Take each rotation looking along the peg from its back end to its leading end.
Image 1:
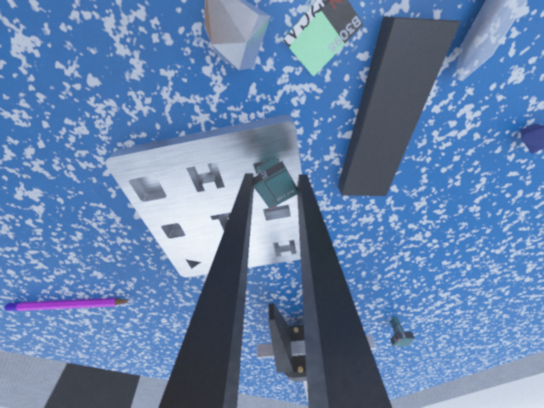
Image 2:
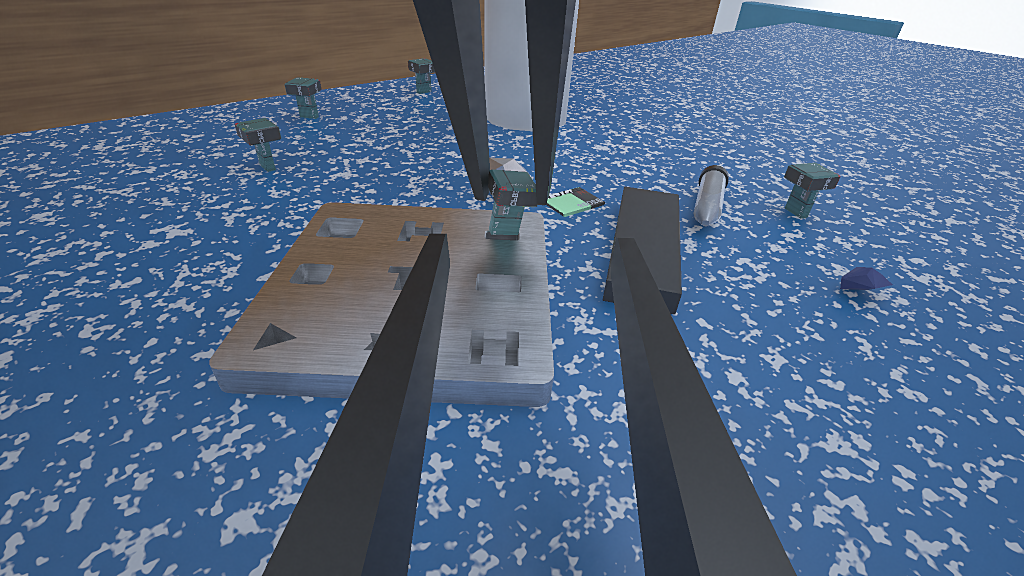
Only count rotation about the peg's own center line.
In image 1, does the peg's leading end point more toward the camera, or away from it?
away
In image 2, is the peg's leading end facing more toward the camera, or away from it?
away
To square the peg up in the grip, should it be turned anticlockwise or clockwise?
clockwise
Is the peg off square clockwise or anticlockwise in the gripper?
anticlockwise
